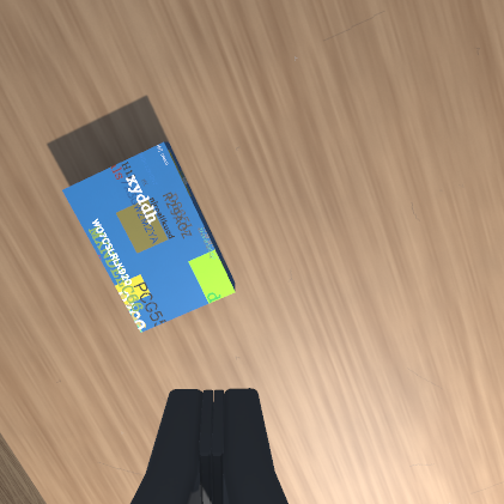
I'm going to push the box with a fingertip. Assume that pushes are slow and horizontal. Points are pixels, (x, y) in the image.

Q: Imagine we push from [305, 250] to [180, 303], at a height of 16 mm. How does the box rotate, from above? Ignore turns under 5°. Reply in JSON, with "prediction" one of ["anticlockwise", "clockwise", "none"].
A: {"prediction": "clockwise"}
